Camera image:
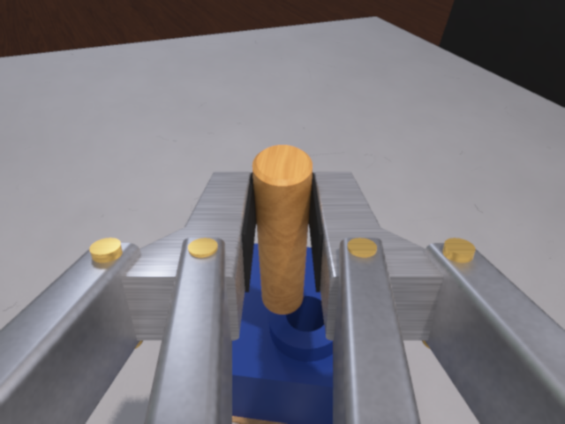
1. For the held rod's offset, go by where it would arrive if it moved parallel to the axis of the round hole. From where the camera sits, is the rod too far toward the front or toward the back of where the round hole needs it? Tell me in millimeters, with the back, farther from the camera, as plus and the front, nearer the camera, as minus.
+1.8 mm

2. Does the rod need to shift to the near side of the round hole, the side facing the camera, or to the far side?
near

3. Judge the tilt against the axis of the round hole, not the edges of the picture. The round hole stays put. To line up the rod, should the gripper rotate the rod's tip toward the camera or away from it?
Rotate the tip 8° toward the camera.

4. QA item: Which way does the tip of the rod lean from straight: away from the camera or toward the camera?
The tip leans 8° away from the camera.

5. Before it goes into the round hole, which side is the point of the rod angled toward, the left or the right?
It's angled toward the left.

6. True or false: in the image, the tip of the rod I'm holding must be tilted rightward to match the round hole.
True

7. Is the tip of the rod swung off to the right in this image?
No.

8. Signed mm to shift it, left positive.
-7.5 mm

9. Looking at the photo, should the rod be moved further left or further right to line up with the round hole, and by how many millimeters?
Further right, 7.5 mm

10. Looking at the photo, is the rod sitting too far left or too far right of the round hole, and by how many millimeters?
Too far left, 7.5 mm
